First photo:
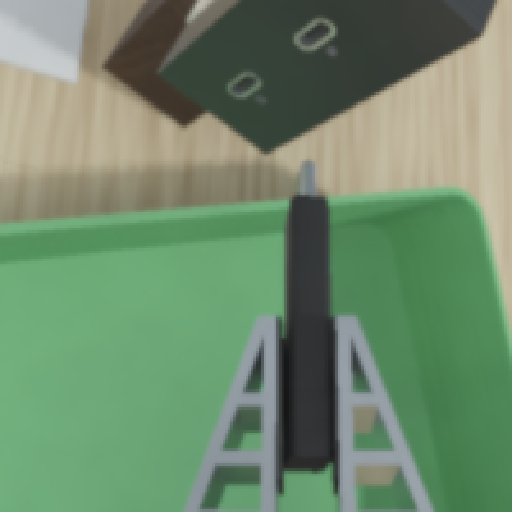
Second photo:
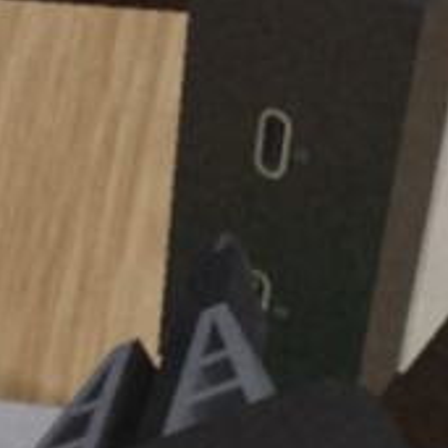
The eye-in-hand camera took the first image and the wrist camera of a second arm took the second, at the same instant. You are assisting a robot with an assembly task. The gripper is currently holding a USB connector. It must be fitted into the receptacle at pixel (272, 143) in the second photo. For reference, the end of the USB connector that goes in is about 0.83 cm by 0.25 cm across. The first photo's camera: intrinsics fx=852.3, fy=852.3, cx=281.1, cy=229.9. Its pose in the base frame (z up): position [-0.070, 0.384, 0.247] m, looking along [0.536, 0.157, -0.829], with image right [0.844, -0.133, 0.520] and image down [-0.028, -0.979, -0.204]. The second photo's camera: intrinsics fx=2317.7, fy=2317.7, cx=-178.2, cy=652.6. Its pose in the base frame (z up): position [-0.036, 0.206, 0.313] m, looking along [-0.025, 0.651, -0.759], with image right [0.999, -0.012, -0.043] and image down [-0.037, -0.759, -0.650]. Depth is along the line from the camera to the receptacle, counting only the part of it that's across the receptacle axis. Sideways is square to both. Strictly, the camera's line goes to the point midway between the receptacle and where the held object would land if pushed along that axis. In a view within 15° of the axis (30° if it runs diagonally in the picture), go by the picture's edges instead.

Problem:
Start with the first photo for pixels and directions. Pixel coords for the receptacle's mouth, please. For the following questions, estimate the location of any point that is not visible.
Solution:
x=314, y=35

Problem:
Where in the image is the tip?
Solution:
x=306, y=172

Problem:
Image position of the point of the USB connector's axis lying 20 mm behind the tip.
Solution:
x=306, y=289

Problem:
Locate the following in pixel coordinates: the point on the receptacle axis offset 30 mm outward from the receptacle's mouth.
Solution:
x=243, y=171

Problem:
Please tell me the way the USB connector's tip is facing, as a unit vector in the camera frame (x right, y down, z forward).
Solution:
[0.01, -0.90, 0.44]

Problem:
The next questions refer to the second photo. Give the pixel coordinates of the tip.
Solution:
x=238, y=262

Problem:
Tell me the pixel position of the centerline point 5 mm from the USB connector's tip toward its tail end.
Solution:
x=232, y=283

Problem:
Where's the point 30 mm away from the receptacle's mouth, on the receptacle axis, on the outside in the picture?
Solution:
x=149, y=278

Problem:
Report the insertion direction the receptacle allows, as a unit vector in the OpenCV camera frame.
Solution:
[0.58, -0.64, 0.51]

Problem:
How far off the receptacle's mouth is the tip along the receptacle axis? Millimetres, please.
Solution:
24.9 mm

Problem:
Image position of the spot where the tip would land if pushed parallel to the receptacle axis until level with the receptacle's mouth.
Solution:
x=338, y=148

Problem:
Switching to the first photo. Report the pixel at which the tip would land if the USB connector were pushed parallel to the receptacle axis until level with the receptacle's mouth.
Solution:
x=360, y=60

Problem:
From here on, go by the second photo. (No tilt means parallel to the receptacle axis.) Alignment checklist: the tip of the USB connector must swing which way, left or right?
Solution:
right

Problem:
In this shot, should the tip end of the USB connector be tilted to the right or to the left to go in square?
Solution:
It should be tilted to the right.

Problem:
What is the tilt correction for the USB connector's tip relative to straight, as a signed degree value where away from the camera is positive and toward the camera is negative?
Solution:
-19°

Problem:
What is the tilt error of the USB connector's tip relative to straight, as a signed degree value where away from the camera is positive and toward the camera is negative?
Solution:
+19°

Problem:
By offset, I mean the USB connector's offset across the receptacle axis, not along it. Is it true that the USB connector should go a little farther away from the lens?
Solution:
Yes

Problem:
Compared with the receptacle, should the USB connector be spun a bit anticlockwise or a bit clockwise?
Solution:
clockwise
